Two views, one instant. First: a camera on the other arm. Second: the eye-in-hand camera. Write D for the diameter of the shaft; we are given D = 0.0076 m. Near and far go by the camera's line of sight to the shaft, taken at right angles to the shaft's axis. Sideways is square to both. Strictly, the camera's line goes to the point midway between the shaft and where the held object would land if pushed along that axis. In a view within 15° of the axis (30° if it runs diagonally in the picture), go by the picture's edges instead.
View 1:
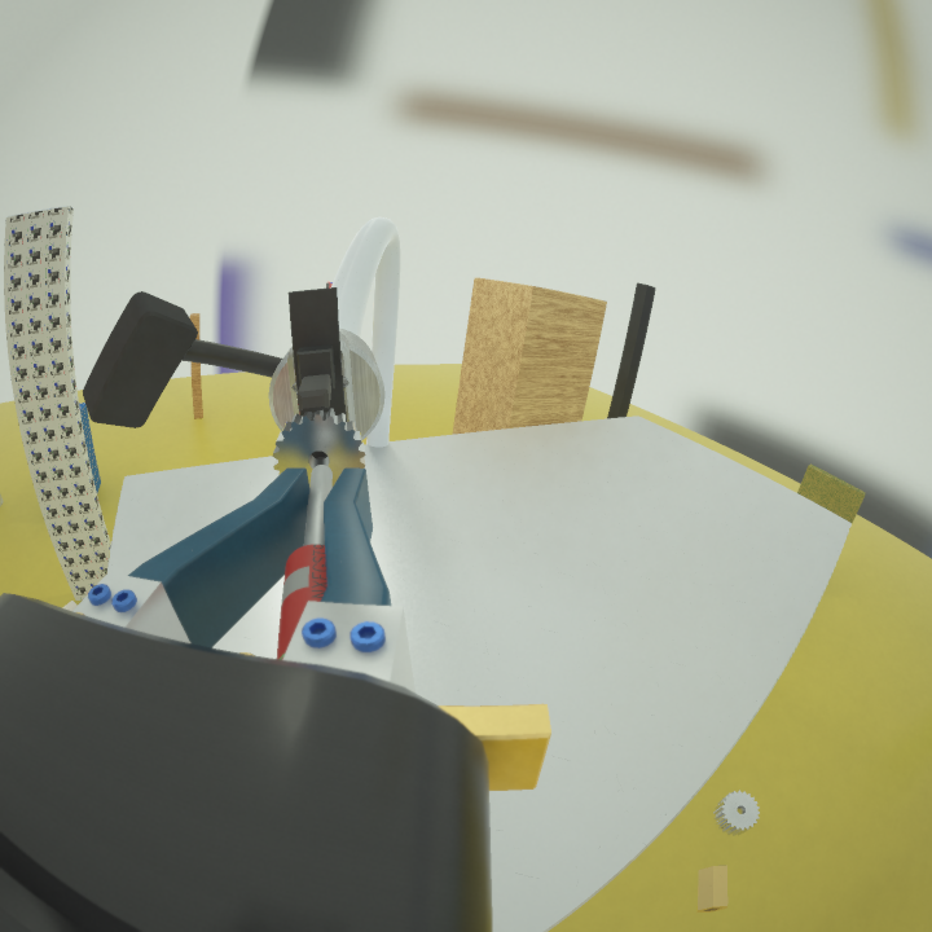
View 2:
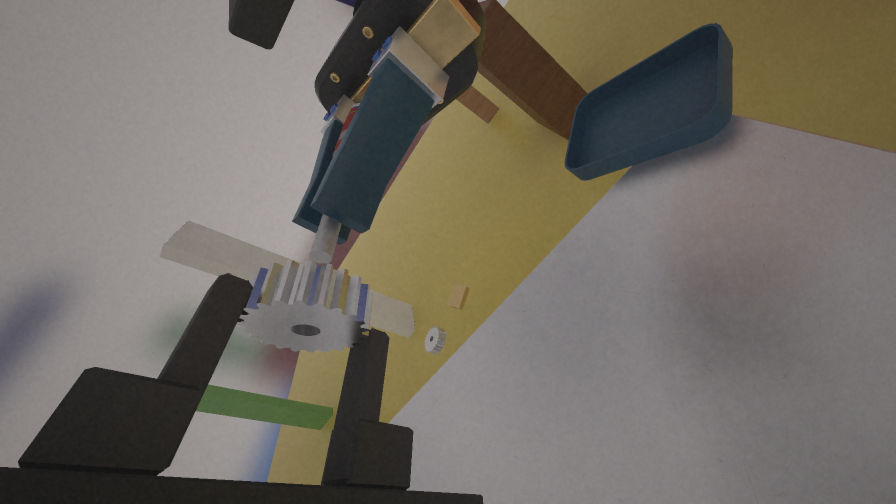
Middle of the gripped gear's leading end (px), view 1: (319, 460)
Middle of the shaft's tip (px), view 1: (321, 474)
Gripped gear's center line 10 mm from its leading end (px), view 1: (320, 452)
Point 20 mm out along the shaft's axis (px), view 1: (323, 453)
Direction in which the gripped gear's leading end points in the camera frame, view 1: [0.29, 0.35, -0.89]
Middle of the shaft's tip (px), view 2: (320, 257)
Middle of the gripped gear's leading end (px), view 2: (314, 293)
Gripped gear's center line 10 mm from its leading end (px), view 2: (307, 321)
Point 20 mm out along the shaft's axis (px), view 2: (305, 307)
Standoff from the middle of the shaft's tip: 15.2 mm
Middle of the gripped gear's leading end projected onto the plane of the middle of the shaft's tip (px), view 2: (325, 256)
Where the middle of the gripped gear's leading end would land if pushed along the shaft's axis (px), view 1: (317, 477)
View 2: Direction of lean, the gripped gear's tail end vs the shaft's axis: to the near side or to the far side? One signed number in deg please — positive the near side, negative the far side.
0
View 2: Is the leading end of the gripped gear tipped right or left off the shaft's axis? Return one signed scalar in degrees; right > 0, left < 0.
-2
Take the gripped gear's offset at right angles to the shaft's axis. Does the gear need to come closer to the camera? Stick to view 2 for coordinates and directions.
No.
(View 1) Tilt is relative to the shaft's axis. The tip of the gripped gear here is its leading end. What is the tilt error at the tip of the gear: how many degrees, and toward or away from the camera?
2° toward the camera
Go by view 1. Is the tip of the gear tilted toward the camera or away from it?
toward
